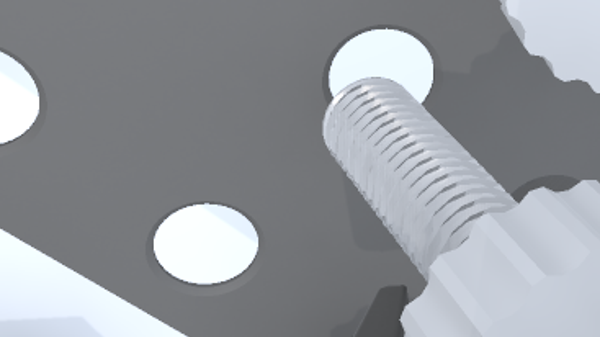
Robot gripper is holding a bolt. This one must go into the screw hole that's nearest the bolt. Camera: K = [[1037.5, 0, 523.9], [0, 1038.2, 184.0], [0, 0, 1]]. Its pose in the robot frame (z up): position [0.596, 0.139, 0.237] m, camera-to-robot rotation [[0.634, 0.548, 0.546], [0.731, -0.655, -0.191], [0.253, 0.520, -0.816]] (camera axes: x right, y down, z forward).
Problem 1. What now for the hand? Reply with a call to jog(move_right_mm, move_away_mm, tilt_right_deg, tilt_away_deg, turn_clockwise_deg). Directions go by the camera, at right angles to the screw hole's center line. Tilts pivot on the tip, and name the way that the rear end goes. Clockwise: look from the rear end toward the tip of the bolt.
jog(5.1, -4.2, -13, -1, 0)
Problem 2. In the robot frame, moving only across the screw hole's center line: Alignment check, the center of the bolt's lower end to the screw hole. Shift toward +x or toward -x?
-x
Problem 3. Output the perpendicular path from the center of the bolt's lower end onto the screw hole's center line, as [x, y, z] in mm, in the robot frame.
[-1.0, 6.5, 0.0]
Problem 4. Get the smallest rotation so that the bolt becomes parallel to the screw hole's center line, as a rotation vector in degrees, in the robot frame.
[11, -8, 0]
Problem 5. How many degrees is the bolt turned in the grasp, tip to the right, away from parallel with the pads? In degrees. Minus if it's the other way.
-26
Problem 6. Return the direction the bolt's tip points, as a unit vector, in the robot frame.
[-0.13, -0.19, -0.97]
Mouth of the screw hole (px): (383, 80)
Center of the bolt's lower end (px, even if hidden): (368, 121)
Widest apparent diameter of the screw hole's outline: 107 px
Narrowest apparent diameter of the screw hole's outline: 95 px
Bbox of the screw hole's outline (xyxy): [329, 31, 435, 127]
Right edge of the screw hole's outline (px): (434, 66)
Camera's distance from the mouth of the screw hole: 21.2 cm
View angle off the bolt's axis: 33°
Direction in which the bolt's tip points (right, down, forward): [-0.47, -0.46, 0.76]
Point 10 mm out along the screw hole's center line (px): (390, 103)
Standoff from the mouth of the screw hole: 6.7 mm
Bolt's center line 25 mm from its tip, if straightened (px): (386, 187)
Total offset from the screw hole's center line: 6.6 mm
